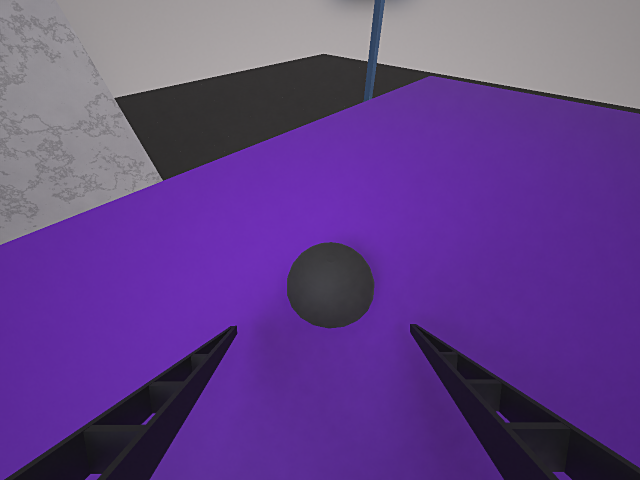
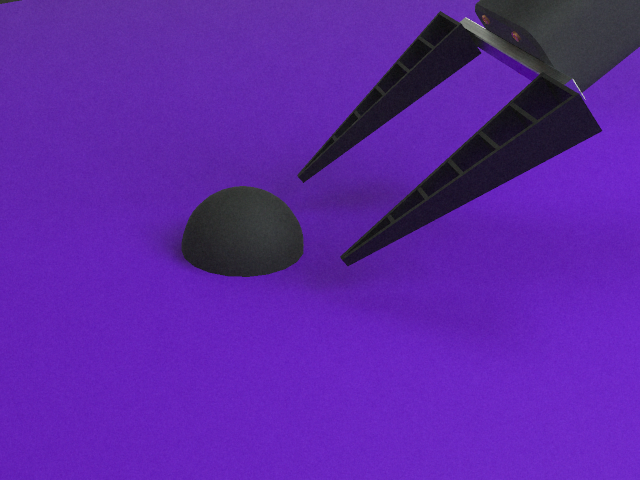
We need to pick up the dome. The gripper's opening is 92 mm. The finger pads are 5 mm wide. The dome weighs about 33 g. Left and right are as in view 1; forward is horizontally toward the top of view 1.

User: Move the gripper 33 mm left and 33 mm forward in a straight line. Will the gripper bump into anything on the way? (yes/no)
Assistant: yes
